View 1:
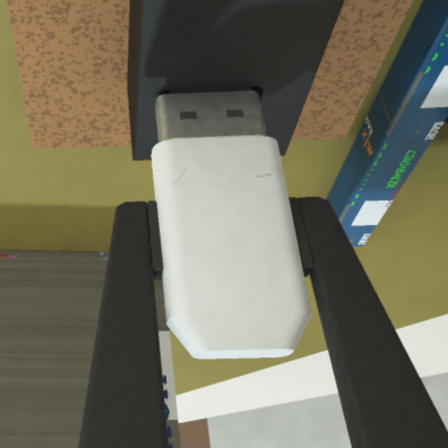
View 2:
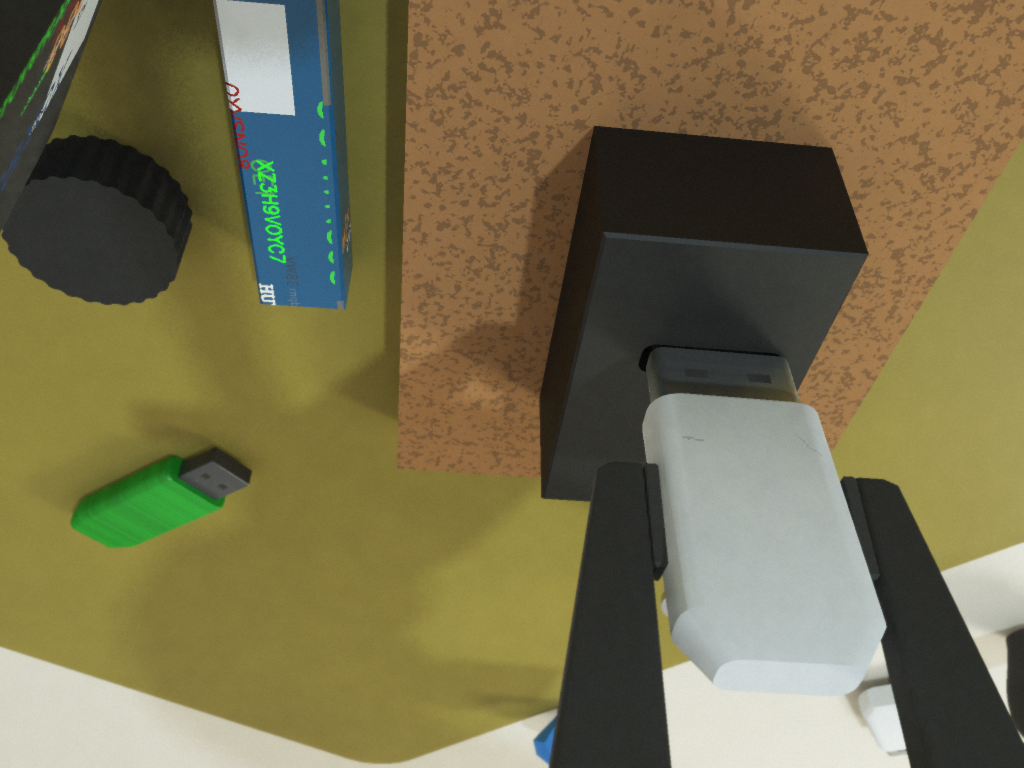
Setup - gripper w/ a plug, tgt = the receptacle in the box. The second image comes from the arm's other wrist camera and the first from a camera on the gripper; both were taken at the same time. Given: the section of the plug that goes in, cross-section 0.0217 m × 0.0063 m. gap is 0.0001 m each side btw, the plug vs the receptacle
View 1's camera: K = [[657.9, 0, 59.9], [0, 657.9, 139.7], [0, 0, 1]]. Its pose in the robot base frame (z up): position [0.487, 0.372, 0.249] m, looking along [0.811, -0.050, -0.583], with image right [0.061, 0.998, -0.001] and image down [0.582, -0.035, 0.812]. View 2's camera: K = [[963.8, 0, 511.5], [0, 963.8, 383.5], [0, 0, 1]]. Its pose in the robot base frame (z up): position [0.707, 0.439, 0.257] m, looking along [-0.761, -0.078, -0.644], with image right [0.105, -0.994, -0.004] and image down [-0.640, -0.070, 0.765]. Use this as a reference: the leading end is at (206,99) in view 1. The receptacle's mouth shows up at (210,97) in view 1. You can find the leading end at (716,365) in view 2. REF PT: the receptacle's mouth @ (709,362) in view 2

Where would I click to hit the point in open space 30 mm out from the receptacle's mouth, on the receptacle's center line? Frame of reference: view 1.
(231,220)

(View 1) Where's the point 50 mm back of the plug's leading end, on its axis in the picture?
(240,336)

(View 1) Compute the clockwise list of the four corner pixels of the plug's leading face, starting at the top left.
(156,93), (260,89), (254,105), (154,109)

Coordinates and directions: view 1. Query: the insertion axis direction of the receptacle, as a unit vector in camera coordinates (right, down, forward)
[0.00, -0.81, 0.58]

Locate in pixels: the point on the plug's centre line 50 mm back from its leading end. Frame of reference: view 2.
(783,655)

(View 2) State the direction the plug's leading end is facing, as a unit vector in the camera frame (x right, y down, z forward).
[0.00, -0.69, 0.72]

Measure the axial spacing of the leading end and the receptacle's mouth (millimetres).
0.5 mm

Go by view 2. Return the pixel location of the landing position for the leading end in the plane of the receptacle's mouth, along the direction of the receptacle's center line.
(716,363)

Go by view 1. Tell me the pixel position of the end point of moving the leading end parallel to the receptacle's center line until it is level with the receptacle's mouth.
(205,97)

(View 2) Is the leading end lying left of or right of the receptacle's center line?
right

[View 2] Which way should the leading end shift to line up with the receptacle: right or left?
left

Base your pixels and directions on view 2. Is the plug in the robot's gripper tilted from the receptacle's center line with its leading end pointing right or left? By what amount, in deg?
left, 2°

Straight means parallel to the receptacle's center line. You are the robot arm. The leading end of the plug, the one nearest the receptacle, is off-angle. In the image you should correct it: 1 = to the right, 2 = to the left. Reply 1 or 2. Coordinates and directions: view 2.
1

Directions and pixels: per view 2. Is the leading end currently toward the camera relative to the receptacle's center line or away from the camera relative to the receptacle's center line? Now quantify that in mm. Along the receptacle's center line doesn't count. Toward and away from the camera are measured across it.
away, 0.3 mm

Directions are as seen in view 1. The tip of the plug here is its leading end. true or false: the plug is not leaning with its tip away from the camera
true

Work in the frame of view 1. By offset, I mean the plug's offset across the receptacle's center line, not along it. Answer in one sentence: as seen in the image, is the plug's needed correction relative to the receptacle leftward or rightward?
Its needed correction is rightward.

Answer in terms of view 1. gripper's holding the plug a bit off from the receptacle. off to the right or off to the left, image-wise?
to the left
